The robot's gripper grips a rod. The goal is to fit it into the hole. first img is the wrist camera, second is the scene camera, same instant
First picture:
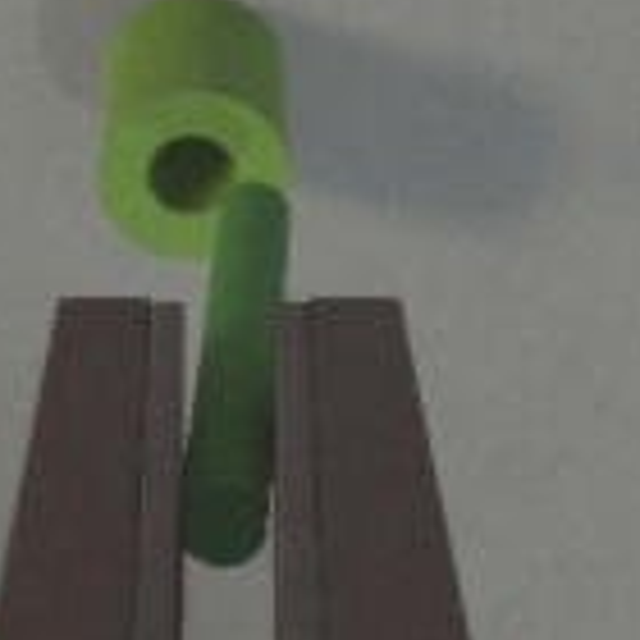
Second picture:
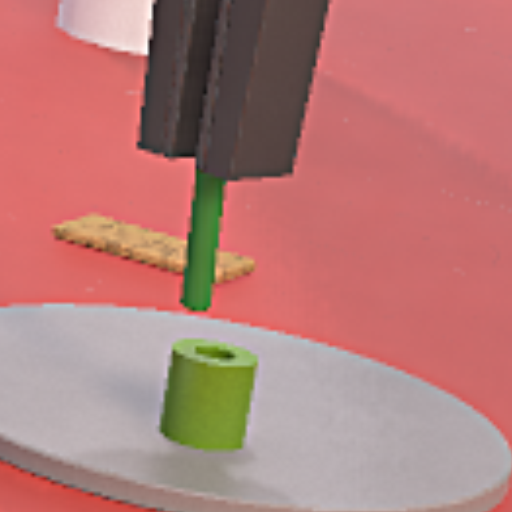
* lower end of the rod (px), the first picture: [255, 212]
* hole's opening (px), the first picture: [192, 177]
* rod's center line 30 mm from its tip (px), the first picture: [227, 470]
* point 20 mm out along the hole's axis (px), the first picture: [187, 364]
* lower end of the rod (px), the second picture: [195, 306]
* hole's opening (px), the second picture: [215, 352]
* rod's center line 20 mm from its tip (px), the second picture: [209, 185]
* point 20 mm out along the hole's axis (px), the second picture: [235, 227]
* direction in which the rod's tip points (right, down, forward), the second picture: [-0.04, 0.94, 0.33]
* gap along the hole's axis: 6 mm
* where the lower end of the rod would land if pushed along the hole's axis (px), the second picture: [188, 345]
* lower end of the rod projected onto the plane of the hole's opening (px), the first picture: [254, 158]
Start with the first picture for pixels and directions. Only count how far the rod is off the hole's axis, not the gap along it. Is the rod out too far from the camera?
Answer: No
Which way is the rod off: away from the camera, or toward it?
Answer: toward
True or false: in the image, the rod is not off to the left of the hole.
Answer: True
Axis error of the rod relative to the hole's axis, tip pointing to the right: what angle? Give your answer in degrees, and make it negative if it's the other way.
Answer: 3.4
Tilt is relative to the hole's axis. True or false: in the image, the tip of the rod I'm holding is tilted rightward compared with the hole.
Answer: True
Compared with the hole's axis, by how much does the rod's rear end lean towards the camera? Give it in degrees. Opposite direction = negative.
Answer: 7.4
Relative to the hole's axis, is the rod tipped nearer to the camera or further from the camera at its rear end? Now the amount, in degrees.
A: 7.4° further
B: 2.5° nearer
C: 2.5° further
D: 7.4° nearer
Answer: D
